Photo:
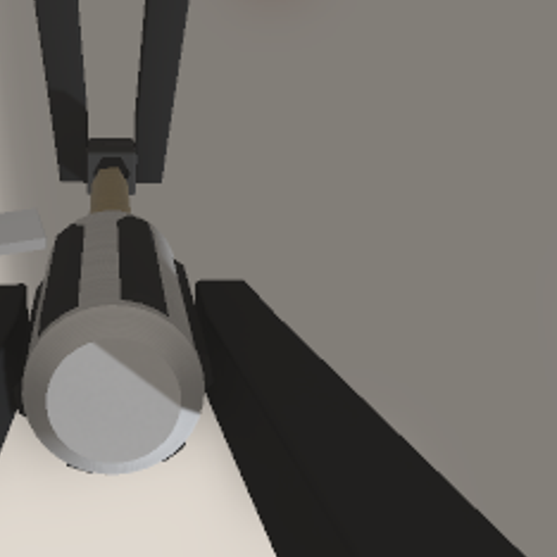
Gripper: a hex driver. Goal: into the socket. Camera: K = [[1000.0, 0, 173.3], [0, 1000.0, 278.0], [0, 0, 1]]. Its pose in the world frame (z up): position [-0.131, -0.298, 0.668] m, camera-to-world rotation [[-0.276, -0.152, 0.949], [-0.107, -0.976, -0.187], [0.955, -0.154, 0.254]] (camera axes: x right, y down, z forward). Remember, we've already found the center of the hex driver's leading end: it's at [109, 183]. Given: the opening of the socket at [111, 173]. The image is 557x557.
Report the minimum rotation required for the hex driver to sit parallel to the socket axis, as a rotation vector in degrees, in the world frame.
[0, 0, 0]
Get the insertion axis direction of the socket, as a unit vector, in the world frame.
[0.97, 0.10, 0.22]
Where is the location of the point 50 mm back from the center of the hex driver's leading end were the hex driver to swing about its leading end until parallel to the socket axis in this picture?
[110, 231]
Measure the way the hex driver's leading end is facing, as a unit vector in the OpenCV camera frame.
[-0.06, -0.28, 0.96]
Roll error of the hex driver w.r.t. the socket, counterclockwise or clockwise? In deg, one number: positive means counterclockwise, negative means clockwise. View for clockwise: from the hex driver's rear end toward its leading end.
+2
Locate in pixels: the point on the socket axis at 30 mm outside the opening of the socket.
[112, 198]
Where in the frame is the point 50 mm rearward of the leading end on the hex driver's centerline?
[110, 231]
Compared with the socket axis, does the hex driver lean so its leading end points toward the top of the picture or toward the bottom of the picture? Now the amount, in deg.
0°
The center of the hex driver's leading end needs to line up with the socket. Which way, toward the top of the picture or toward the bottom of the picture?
up
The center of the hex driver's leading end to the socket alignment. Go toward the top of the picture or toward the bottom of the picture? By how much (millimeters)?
up, 1 mm
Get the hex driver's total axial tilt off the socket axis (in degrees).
0°
